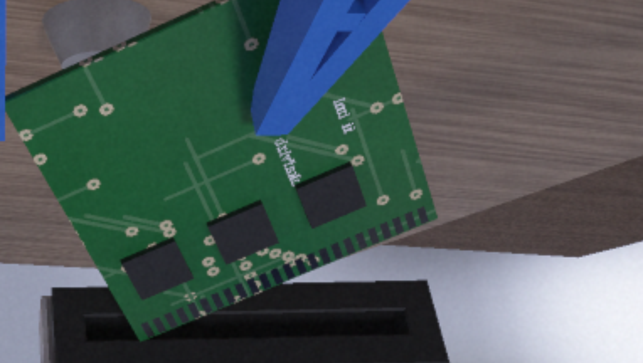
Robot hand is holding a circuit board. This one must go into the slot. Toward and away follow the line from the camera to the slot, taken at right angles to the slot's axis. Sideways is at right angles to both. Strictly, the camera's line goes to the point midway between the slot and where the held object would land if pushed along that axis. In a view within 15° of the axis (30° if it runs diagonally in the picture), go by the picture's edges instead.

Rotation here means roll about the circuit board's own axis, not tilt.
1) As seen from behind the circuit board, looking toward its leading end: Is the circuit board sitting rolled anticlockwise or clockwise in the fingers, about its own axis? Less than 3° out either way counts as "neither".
Anticlockwise
